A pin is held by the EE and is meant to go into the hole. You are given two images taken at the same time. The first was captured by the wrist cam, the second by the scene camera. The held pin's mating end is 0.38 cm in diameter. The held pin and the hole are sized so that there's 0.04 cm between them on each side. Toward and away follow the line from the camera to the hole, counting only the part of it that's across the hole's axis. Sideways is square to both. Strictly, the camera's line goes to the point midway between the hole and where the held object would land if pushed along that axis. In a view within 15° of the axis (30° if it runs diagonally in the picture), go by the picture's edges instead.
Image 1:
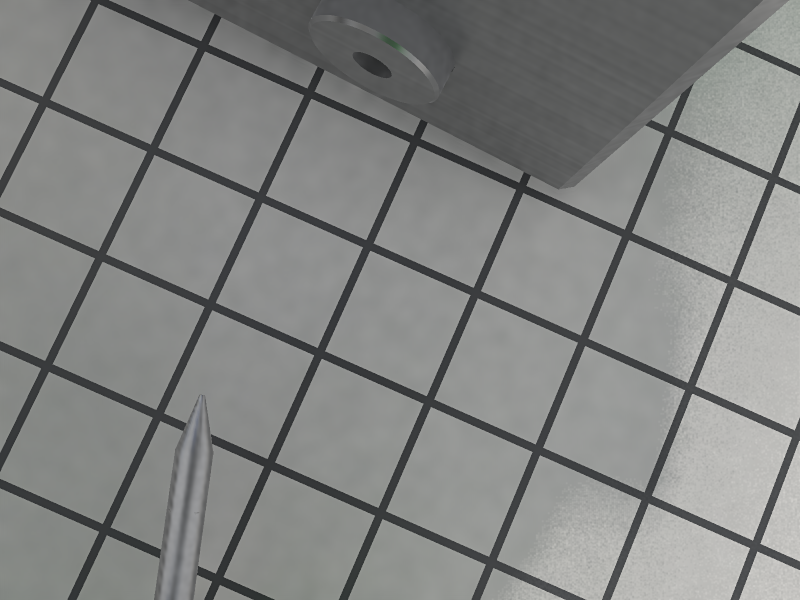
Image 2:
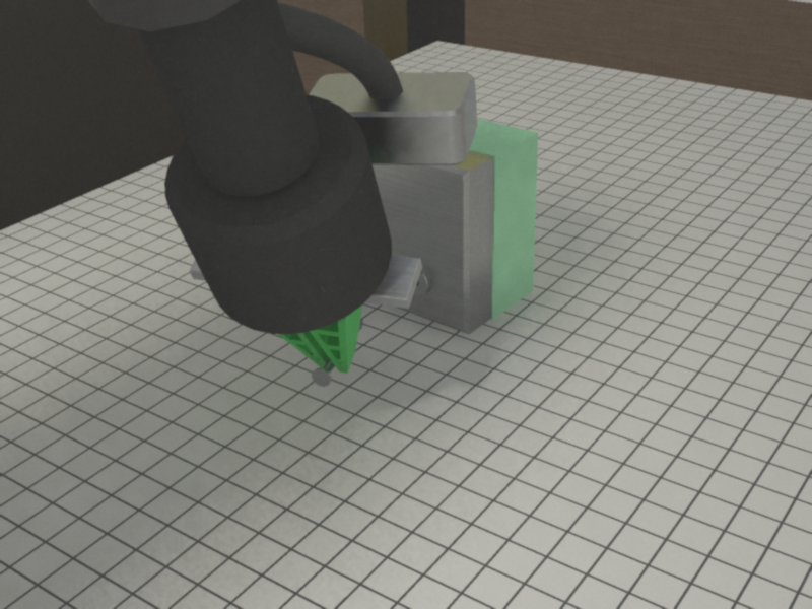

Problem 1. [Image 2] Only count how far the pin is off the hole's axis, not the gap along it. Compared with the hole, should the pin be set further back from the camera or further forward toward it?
Further forward
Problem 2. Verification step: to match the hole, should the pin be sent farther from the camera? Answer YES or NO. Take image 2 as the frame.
NO
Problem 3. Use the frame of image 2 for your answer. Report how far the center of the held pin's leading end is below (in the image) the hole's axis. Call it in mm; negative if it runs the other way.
+1.8
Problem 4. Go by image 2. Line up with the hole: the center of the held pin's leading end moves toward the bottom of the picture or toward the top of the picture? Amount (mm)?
Up, 1.8 mm
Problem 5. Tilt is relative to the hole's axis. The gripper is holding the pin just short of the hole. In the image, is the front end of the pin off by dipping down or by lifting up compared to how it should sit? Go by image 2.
up
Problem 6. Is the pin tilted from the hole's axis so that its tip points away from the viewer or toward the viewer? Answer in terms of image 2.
Away
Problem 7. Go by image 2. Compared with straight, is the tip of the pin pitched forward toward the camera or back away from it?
The tip is pitched back away from the camera.
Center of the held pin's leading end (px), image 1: (202, 394)
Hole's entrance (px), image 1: (372, 65)
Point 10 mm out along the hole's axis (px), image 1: (328, 148)
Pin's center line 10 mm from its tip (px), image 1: (188, 493)
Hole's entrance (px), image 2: (414, 282)
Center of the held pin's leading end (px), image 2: (363, 319)
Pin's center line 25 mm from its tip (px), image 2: (343, 346)
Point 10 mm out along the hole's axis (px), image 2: (401, 290)
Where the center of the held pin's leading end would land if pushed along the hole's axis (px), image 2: (415, 286)
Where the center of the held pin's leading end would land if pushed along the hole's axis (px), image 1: (372, 74)
